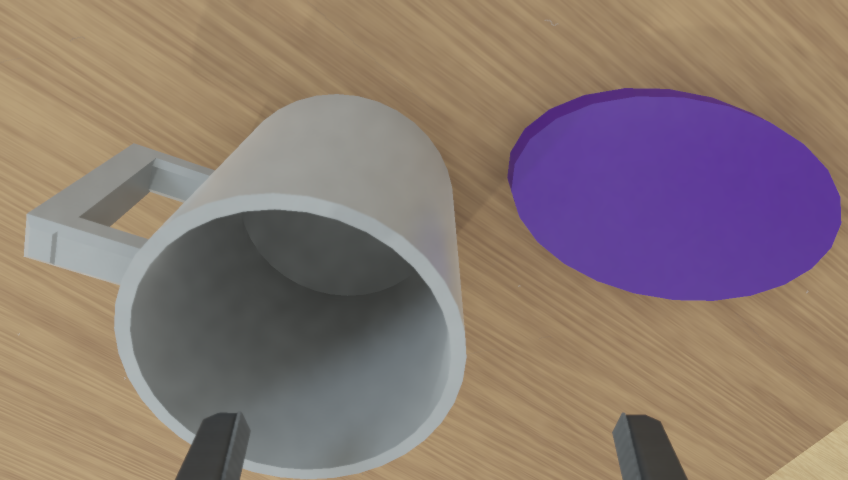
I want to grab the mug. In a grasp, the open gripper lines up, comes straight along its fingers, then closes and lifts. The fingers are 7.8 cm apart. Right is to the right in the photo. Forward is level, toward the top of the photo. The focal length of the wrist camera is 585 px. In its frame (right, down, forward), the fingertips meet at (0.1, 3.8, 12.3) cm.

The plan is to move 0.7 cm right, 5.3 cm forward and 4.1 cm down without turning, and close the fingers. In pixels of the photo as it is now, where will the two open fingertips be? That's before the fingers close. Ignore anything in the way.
(296, 122) and (632, 122)

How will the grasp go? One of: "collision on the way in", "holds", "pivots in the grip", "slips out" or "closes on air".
collision on the way in
